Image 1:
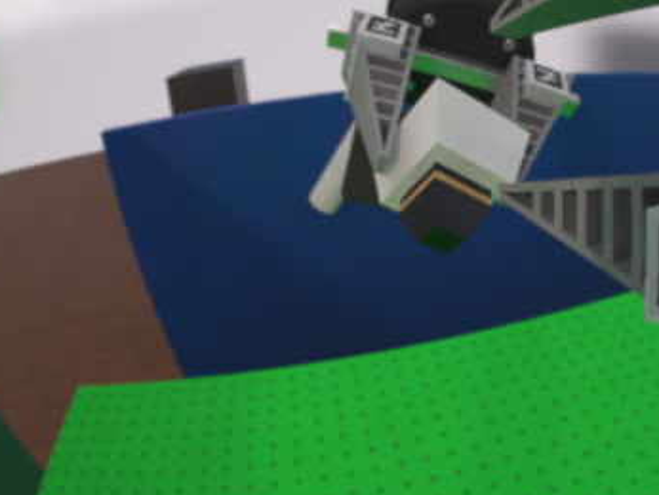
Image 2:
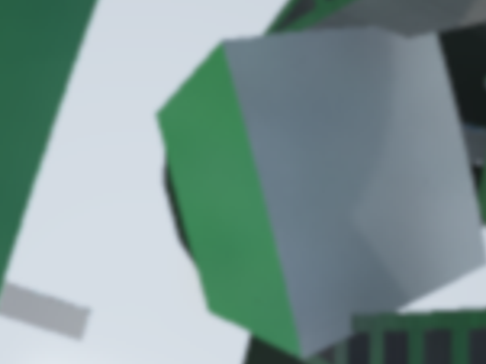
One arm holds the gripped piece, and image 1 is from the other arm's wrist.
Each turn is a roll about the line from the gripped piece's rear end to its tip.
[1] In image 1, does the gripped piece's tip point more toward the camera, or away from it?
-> Toward
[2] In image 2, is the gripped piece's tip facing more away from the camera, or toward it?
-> Away
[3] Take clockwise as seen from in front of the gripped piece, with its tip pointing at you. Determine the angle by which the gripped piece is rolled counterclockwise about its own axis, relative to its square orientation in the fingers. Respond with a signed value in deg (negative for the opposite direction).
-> -17.5
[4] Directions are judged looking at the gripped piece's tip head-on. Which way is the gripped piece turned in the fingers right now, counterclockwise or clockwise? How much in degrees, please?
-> 17.5° clockwise
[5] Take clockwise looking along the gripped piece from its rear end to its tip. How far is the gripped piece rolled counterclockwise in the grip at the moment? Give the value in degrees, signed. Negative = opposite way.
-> 17.5
